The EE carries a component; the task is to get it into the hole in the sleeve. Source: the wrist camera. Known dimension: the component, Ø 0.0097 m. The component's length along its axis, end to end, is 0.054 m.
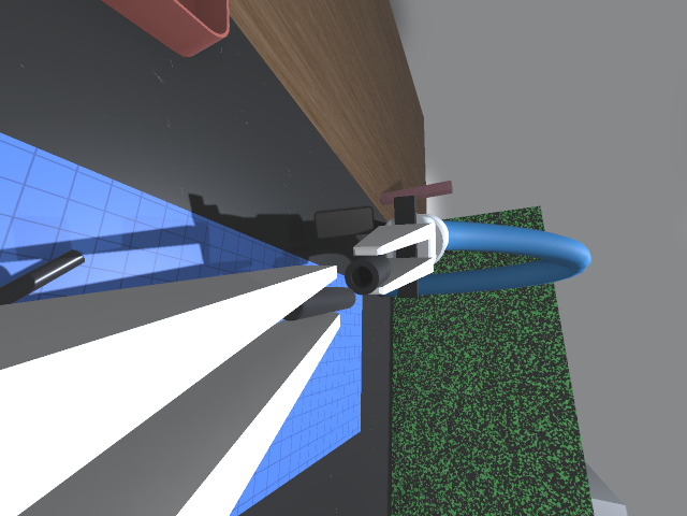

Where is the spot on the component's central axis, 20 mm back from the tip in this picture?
[331, 299]
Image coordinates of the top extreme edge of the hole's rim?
[361, 266]
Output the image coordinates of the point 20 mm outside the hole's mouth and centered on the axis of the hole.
[346, 286]
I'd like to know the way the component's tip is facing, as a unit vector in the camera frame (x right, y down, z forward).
[0.29, 0.11, 0.95]
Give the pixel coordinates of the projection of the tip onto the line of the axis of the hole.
[355, 281]
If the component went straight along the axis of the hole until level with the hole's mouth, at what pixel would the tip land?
[352, 293]
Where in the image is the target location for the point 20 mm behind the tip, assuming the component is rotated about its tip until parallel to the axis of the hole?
[327, 311]
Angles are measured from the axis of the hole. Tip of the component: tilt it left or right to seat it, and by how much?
Right by 4°
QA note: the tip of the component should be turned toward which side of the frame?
Right
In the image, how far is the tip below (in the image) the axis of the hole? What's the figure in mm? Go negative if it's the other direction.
8
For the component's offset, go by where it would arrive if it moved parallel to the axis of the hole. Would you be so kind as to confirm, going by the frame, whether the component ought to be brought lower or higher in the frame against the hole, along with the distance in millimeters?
Higher, 8 mm
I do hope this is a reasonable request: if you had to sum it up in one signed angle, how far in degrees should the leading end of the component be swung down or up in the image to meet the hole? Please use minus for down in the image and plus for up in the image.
+14°
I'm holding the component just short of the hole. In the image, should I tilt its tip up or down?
Up
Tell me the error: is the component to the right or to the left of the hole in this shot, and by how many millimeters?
To the left, 4 millimeters
